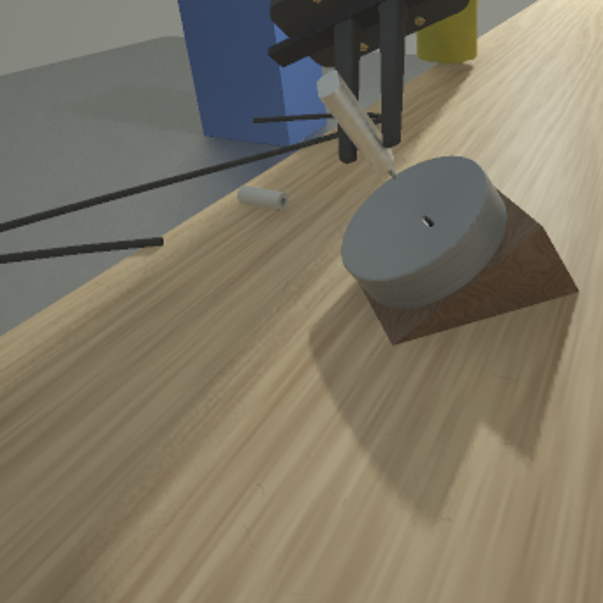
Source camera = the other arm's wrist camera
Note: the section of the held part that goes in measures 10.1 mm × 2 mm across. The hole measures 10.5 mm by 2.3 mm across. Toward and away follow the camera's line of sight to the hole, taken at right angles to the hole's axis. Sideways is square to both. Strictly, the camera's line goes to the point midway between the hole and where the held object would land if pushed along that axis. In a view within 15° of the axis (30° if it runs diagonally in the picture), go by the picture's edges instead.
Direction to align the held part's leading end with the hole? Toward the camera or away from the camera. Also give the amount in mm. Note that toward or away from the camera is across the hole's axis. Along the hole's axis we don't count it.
Toward, 1.6 mm
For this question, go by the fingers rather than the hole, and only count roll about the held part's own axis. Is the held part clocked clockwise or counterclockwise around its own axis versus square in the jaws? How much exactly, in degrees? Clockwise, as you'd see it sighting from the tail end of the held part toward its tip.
Can't tell exactly from this view: probably between 16° counterclockwise and 49° counterclockwise. A closer look or another angle would help.
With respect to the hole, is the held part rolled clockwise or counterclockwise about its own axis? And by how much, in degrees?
Unclear from this view: probably between 21° clockwise and 12° counterclockwise. I'd look again from closer, or from another side.
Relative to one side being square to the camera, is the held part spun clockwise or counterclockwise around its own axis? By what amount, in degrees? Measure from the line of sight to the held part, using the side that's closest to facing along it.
Can't tell exactly from this view: probably between 32° clockwise and 1° counterclockwise. A closer look or another angle would help.
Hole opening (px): (427, 220)
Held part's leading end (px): (394, 175)
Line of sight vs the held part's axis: 61°
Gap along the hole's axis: 28.7 mm
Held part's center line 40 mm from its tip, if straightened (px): (342, 103)
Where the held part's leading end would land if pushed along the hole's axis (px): (426, 219)
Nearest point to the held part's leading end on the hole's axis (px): (395, 176)
